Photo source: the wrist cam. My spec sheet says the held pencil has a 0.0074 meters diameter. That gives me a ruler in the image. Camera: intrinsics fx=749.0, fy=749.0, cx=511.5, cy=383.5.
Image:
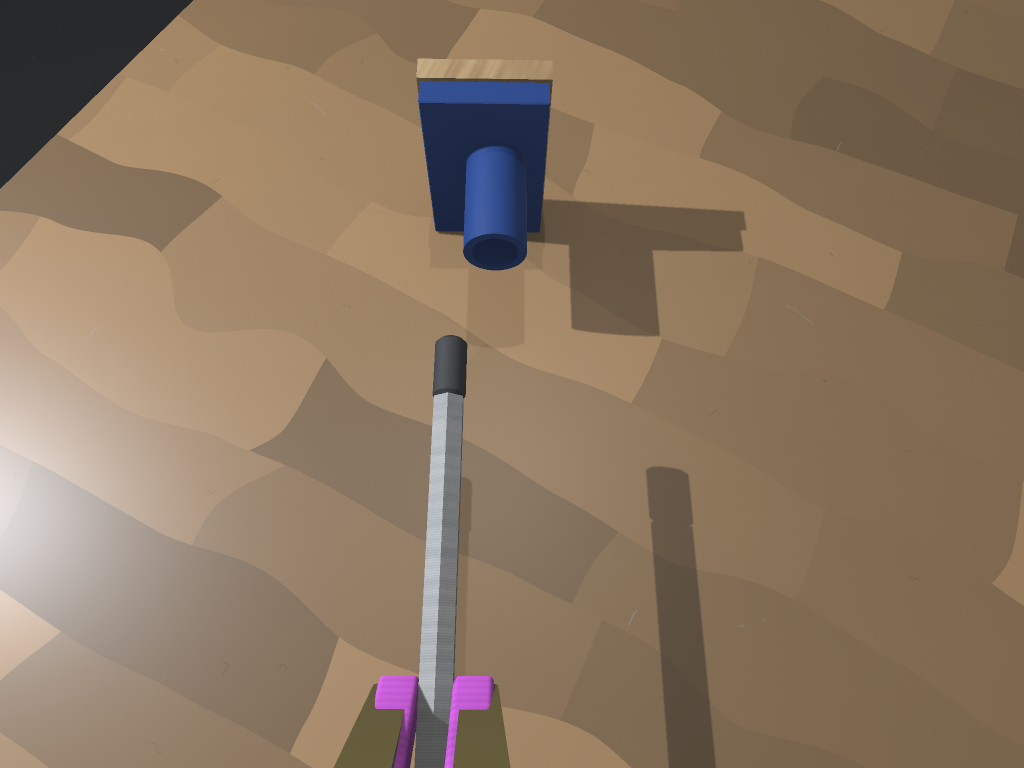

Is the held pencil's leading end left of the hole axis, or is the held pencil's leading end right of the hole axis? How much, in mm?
left, 10.3 mm

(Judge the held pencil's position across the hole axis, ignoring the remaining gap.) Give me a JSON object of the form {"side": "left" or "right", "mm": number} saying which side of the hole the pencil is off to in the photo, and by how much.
{"side": "left", "mm": 10.3}

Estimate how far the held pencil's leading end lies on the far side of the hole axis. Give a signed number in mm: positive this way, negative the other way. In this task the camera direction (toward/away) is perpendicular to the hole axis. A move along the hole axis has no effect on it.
-18.6

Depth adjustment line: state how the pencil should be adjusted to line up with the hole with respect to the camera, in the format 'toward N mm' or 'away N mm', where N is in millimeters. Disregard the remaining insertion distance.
away 18.6 mm
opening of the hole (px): x=495, y=252
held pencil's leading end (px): x=451, y=340
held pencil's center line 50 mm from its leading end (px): x=442, y=557
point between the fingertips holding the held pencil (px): x=436, y=691
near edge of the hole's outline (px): x=496, y=238
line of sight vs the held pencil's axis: 62.1 degrees
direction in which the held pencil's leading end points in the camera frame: [0.00, -0.91, 0.42]
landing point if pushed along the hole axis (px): x=457, y=208
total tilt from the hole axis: 0.0 degrees
